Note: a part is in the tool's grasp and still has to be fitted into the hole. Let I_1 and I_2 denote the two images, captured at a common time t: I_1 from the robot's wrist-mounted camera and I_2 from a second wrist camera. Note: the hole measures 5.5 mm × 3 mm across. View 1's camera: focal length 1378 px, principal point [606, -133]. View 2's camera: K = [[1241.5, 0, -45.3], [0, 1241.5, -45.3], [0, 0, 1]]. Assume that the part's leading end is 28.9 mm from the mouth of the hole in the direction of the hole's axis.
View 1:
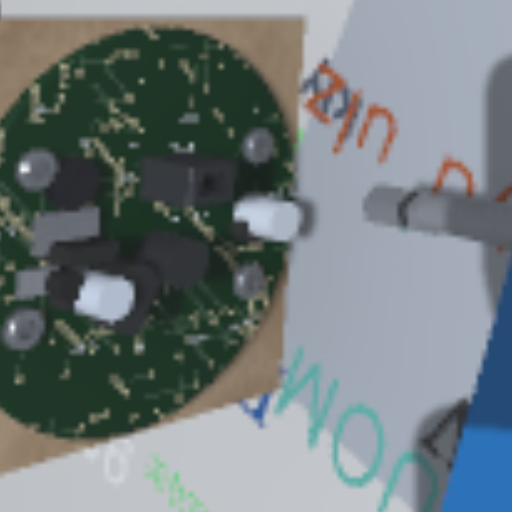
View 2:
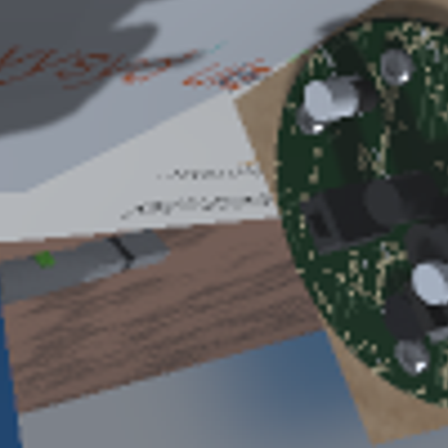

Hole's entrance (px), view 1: [213, 184]
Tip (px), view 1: [373, 199]
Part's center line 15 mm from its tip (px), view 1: [459, 216]
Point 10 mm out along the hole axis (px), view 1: [261, 194]
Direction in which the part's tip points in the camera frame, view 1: [-0.83, -0.01, 0.56]
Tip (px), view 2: [158, 246]
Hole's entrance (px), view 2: [318, 223]
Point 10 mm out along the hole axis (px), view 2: [269, 234]
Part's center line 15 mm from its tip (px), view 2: [72, 266]
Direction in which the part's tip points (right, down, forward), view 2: [0.88, -0.08, 0.47]
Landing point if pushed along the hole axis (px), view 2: [306, 212]
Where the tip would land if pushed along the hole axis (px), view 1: [226, 171]
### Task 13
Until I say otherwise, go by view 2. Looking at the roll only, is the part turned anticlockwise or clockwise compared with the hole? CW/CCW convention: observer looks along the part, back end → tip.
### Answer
Anticlockwise
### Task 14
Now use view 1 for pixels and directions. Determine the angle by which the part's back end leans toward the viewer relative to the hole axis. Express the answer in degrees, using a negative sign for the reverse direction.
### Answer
0
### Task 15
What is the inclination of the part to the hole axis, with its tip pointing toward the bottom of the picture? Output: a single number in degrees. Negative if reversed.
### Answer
0
